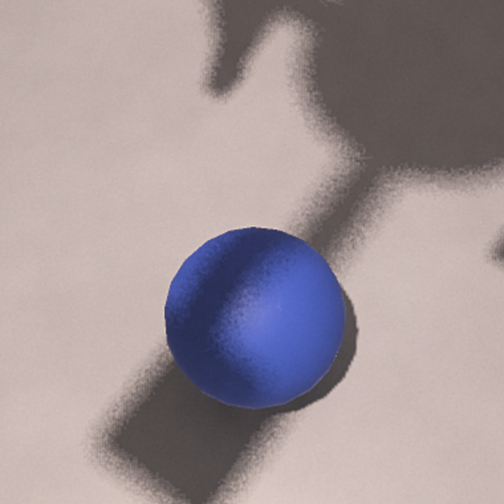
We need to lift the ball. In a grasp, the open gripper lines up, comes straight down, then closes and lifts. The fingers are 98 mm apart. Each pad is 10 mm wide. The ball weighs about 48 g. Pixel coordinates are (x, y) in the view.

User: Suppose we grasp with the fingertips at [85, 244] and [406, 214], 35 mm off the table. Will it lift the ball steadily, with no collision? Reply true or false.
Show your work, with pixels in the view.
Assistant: Way in: clear.
The fingers overlap it by 9 mm from their tips.
They only catch its edge, so the first finger pushes it aside.
Answer: false
